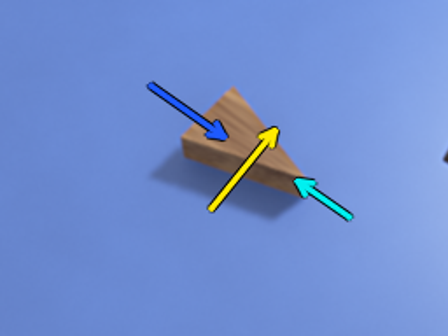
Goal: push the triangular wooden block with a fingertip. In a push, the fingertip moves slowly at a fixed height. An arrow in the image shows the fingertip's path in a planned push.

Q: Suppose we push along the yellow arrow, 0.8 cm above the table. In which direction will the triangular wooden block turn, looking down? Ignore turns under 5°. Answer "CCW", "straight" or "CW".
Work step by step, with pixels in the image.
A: The push goes from [211, 208] to [275, 130].
In the image, it goes mostly up.
The center of mass is at [239, 143].
The push's line passes right of the center of mass.
Pushing up, right of the center of mass, turns it counterclockwise.
Answer: CCW
